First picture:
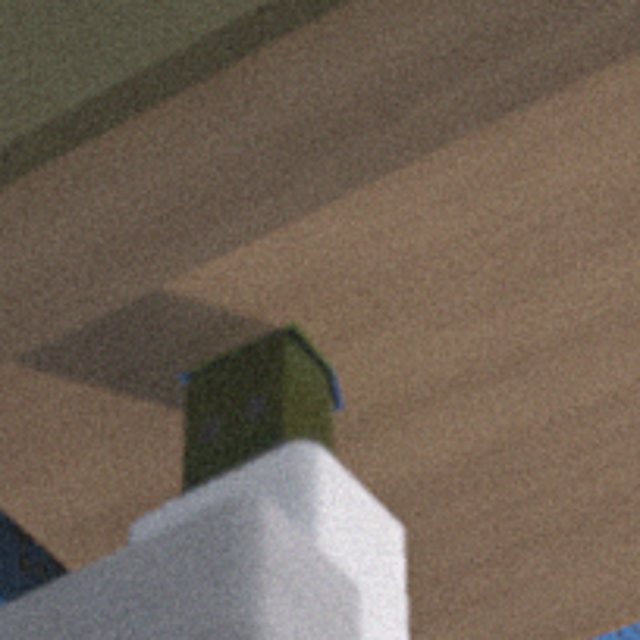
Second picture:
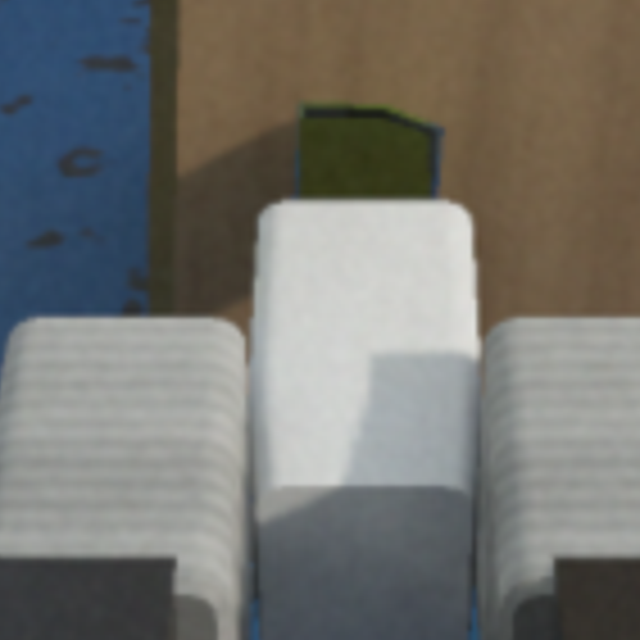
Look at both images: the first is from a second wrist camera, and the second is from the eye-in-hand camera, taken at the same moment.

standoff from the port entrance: 0.2 mm
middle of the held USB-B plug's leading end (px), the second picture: [364, 171]
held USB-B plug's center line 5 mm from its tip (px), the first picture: [267, 443]
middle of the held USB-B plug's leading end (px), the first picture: [267, 388]
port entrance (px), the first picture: [270, 387]
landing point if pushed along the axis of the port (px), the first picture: [267, 386]
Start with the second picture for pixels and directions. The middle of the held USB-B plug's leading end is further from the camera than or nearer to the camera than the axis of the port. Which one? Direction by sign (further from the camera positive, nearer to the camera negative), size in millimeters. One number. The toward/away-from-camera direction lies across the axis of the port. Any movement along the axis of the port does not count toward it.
0.1
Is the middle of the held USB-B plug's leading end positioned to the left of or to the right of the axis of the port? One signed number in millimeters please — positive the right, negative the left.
-0.2
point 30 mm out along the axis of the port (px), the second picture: [368, 539]
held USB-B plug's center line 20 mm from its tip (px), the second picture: [364, 402]
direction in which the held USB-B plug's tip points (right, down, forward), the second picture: [0.00, -0.54, 0.84]
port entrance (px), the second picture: [367, 168]
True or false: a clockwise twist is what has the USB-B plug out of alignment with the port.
False
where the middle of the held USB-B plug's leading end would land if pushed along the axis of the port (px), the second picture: [364, 170]
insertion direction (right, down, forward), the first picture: [0.00, -0.83, 0.56]
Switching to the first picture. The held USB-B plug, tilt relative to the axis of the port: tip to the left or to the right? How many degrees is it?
0°
